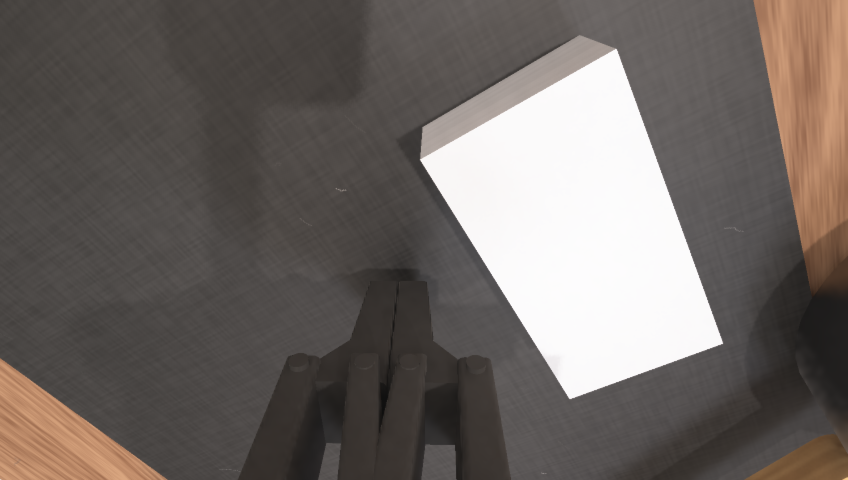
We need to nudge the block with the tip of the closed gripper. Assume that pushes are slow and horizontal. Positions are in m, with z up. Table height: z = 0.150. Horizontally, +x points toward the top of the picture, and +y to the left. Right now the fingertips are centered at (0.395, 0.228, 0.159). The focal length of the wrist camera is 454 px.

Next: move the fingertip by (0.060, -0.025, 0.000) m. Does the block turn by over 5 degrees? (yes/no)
yes
